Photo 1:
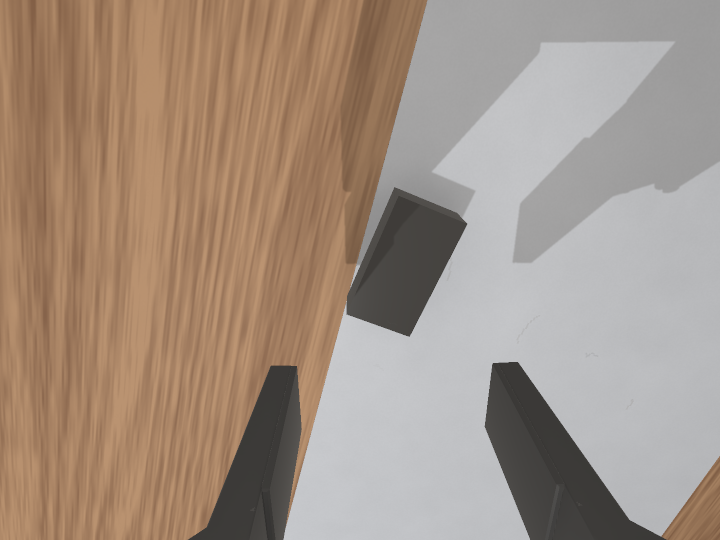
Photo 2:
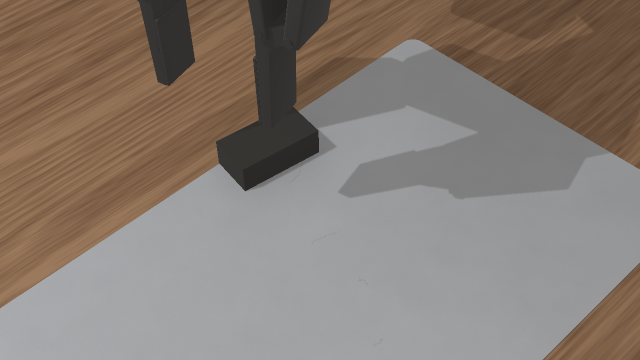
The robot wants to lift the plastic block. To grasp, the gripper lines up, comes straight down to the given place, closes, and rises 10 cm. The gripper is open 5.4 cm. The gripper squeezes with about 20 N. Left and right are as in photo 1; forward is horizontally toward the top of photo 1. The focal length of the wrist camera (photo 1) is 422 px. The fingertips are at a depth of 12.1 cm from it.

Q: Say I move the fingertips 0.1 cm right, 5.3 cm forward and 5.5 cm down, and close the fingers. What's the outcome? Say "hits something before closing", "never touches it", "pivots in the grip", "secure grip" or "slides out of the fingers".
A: slides out of the fingers

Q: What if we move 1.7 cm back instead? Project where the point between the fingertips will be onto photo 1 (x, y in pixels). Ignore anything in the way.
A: (392, 444)

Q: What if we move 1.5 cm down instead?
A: (390, 367)

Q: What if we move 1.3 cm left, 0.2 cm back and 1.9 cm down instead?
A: (348, 363)

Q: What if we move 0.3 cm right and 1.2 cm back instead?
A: (403, 428)

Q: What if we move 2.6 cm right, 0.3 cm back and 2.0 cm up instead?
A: (505, 459)

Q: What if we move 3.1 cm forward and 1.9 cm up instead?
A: (405, 336)
